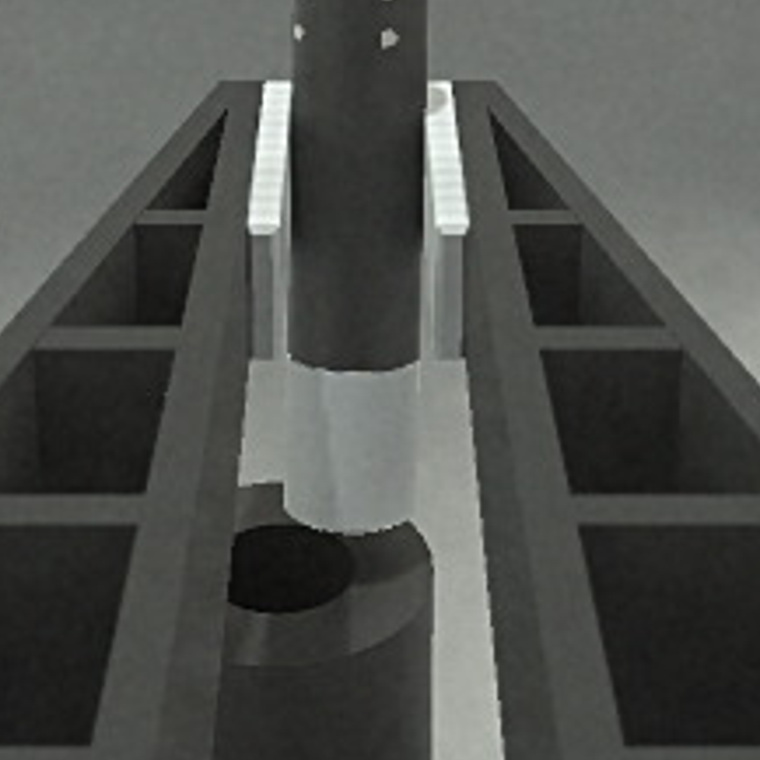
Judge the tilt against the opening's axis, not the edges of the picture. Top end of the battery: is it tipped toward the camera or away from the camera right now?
away

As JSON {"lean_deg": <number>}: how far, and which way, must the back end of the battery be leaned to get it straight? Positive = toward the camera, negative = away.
{"lean_deg": 12}

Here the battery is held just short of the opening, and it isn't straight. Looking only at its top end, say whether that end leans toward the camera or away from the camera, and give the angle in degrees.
Away from the camera, 12°

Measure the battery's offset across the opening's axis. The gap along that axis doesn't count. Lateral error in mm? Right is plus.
5 mm

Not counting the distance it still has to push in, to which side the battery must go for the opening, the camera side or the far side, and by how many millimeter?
To the camera side, 3 mm.

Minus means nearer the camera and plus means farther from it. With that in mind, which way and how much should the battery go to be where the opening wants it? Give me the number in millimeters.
-3 mm

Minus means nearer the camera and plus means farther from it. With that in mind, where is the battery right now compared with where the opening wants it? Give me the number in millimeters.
+3 mm

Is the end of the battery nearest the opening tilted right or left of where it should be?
left

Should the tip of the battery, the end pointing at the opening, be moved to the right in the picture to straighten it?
Yes
